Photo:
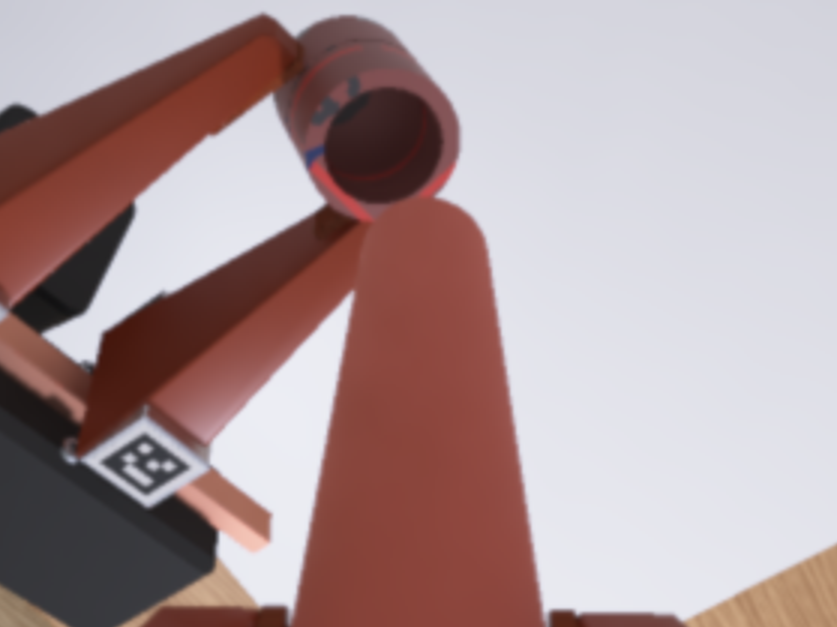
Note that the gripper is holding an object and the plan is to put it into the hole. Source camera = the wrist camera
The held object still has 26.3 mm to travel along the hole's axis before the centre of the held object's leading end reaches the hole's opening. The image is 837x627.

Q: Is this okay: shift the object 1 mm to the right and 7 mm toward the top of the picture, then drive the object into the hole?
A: No. Swing the object's tail end 15 degrees to the right and 11 degrees toward the bottom of the picture, pivoting on its tip. Then make that move, and guide it straight in.

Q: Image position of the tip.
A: (425, 259)

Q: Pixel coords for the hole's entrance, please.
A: (384, 147)

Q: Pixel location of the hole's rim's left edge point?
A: (323, 153)

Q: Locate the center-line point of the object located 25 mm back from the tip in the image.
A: (424, 312)

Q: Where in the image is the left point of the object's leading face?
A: (361, 263)

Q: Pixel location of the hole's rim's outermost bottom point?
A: (385, 204)

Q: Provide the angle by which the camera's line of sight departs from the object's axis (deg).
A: 15

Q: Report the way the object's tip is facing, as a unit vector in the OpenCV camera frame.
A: [-0.01, -0.37, 0.93]

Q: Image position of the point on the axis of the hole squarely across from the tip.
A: (429, 214)

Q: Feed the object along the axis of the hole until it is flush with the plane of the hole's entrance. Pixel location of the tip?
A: (381, 188)
